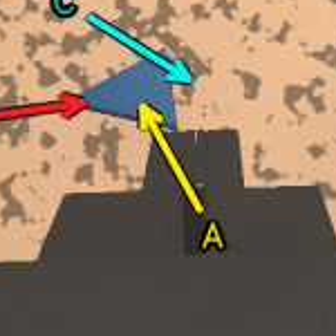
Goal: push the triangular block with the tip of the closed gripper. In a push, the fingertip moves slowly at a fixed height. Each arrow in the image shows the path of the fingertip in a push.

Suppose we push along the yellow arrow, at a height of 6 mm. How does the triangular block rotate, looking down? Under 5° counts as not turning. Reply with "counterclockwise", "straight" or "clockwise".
counterclockwise
